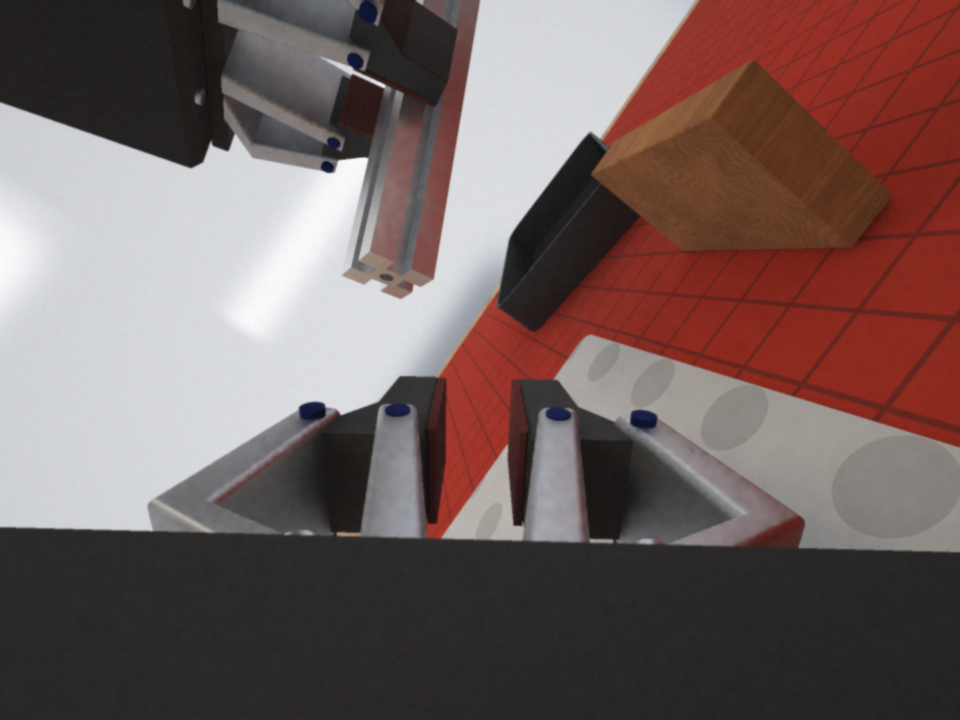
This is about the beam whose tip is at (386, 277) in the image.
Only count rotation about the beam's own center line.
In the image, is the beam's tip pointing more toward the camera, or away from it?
toward

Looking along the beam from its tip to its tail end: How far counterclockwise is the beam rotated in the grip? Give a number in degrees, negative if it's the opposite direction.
-12

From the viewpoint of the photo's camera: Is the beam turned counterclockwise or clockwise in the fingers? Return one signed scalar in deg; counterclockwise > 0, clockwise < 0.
-12

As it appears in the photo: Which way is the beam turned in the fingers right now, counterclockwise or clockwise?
clockwise

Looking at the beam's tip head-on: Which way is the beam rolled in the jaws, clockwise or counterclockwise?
clockwise
